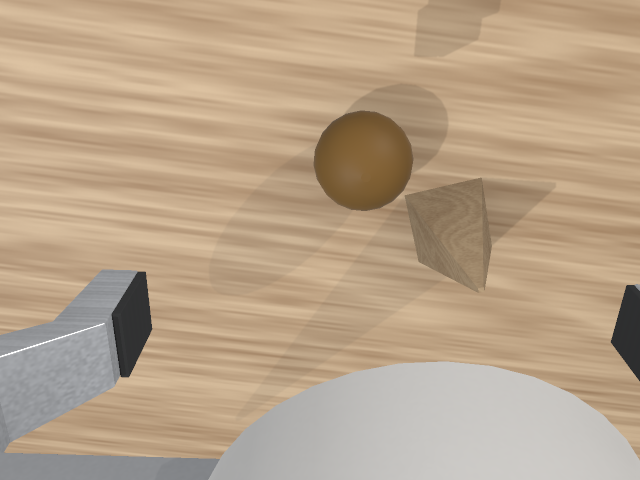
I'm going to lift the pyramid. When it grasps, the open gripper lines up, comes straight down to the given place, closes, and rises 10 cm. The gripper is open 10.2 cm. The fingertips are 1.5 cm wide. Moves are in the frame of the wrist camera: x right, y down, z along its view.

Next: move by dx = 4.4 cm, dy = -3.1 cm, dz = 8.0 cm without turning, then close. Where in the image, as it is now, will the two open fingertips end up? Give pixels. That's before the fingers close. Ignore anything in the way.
(339, 190) and (628, 198)

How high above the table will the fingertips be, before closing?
4.0 cm

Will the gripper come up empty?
Yes
